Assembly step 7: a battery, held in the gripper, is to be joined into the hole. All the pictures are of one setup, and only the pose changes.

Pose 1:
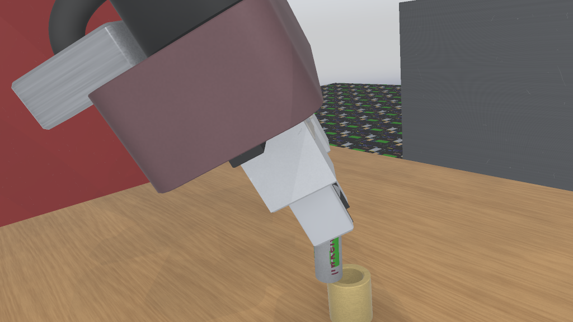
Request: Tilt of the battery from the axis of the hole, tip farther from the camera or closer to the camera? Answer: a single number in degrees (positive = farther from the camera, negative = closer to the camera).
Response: 4
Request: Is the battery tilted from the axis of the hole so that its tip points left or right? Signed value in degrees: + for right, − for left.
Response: -2
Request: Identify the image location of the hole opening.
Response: [348, 274]
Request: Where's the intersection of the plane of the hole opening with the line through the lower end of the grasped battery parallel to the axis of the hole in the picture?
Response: [329, 276]
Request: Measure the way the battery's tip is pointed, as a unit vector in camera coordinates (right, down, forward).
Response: [0.07, 0.93, 0.36]
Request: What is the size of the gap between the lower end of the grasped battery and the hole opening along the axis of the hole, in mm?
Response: 0.7

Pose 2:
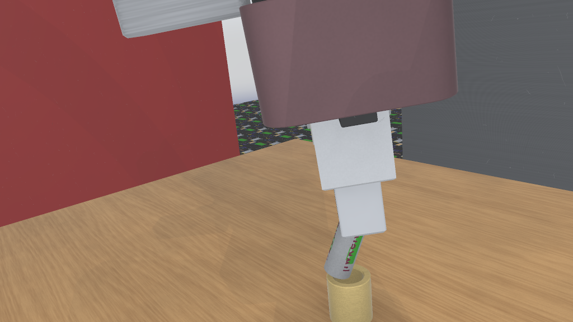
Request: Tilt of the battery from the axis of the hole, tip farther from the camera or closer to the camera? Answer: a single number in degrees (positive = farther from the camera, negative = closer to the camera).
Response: 1
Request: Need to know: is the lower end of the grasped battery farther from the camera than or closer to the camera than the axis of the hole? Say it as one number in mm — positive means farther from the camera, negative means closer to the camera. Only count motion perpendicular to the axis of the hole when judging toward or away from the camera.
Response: 0.1
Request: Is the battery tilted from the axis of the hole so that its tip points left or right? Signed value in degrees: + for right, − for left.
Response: -20
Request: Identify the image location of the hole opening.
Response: [348, 274]
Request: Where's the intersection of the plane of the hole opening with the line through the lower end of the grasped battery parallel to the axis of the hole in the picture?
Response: [337, 275]
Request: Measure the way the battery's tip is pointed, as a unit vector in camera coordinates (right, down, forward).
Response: [-0.25, 0.91, 0.32]
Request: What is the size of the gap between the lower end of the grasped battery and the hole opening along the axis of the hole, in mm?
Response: 2.4

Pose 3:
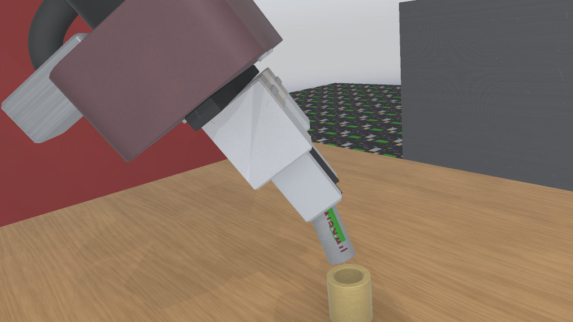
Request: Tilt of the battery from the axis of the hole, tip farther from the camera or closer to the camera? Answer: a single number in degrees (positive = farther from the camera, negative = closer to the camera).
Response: -11
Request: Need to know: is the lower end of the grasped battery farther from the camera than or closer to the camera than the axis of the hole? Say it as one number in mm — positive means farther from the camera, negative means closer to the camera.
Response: -5.5
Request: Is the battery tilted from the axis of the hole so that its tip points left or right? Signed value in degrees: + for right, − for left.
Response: 19
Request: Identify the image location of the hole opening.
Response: [348, 274]
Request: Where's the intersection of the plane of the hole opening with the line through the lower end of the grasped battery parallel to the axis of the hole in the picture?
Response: [344, 280]
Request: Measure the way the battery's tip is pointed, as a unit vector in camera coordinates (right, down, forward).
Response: [0.39, 0.92, 0.05]
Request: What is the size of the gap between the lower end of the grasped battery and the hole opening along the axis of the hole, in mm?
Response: 13.1

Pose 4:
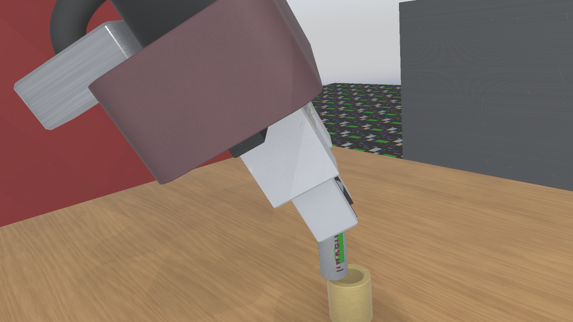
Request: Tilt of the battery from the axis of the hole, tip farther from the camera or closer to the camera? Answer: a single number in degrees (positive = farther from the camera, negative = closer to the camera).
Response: 3
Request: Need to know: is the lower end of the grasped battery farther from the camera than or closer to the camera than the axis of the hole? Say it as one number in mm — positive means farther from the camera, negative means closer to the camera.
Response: -1.7
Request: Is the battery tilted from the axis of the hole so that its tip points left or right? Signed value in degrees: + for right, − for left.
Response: 0
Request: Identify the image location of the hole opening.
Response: [348, 274]
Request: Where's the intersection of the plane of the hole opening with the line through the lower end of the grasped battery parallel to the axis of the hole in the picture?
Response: [334, 277]
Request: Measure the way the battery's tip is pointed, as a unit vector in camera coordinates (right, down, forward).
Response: [0.10, 0.94, 0.34]
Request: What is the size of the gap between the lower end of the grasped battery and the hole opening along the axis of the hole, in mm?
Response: 2.7
